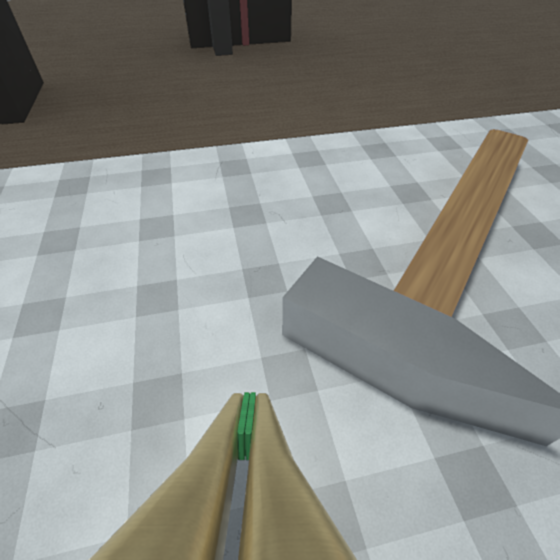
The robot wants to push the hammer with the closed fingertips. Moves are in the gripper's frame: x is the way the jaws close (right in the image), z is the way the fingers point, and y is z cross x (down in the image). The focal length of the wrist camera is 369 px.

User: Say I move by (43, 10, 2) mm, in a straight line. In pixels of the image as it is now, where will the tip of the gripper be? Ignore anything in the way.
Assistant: (364, 425)

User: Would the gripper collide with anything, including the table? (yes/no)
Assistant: no

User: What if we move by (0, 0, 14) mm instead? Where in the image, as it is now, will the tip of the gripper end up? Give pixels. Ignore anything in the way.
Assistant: (252, 385)

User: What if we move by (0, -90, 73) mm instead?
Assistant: (257, 168)

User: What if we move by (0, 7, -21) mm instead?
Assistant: (246, 460)
